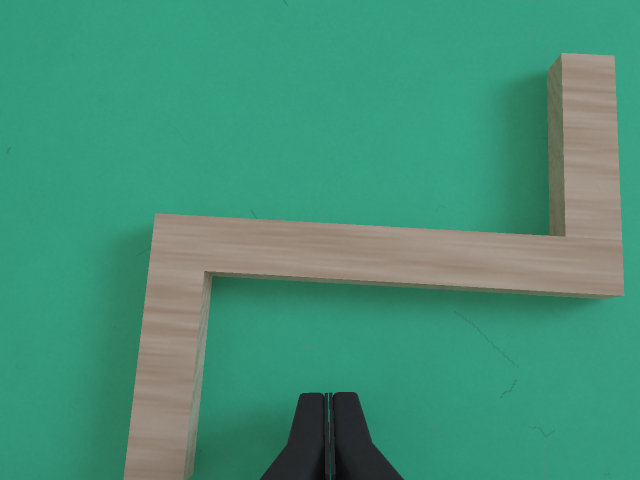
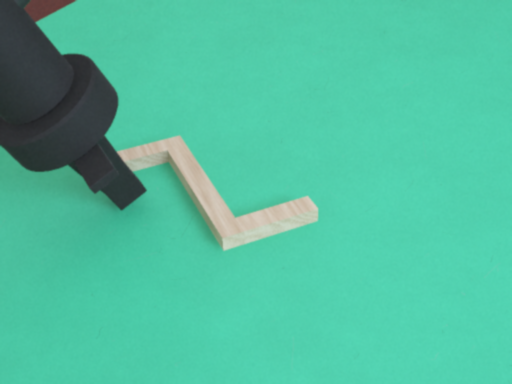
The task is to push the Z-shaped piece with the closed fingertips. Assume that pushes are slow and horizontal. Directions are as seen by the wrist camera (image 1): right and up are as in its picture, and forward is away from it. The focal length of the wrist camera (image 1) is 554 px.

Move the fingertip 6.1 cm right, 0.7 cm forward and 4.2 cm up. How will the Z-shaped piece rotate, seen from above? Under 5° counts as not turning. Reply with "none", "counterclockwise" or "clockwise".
counterclockwise

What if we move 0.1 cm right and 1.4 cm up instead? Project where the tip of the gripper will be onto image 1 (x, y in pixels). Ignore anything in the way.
(335, 374)

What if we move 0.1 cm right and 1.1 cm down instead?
(332, 475)
